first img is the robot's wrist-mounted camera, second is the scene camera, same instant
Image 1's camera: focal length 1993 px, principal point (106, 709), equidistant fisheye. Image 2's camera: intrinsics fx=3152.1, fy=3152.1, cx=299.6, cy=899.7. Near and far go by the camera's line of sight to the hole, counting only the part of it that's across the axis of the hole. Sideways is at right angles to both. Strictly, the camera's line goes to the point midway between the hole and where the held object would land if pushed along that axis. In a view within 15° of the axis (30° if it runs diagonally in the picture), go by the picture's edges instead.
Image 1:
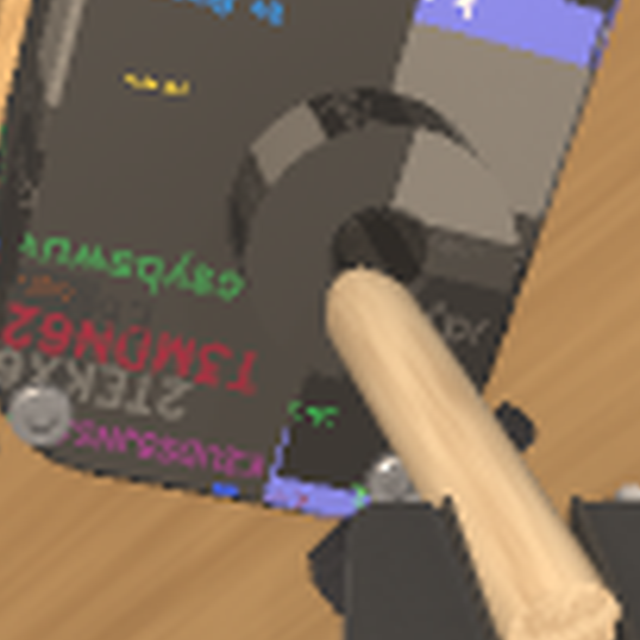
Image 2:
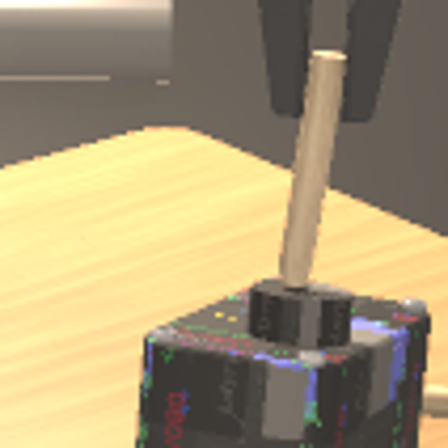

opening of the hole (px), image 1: (382, 257)
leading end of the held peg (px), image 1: (358, 297)
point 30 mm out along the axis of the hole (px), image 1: (475, 425)
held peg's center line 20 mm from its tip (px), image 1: (432, 416)
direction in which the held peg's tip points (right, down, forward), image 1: [-0.15, -0.58, 0.80]
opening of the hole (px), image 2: (302, 289)
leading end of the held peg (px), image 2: (292, 284)
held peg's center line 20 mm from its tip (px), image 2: (308, 188)
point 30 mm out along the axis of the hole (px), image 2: (316, 143)
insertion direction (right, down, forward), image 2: [-0.09, 0.93, 0.37]
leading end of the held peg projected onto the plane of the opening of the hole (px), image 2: (291, 291)
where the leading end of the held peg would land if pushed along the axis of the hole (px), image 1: (355, 290)

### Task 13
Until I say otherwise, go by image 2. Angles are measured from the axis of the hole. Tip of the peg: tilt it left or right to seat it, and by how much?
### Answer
Right by 4°

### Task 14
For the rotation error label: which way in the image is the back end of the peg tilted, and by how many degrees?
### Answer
Right, 4°

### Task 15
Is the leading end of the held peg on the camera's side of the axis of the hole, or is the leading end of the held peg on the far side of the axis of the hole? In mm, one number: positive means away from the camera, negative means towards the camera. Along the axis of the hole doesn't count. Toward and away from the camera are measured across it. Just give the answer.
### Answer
-2.6

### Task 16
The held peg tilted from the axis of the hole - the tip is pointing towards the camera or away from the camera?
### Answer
away

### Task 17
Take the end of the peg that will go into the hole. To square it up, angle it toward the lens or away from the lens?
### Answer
Toward the lens

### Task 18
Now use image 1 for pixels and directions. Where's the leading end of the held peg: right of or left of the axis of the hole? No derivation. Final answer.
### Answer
left

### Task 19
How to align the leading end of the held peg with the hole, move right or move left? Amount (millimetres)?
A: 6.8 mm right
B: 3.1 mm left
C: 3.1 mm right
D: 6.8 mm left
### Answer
C

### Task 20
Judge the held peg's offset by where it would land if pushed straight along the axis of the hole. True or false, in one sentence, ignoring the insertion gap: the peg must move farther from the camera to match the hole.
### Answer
False, it must not move farther from the camera.

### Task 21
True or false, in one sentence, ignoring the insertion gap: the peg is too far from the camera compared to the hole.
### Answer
True, it is too far from the camera.
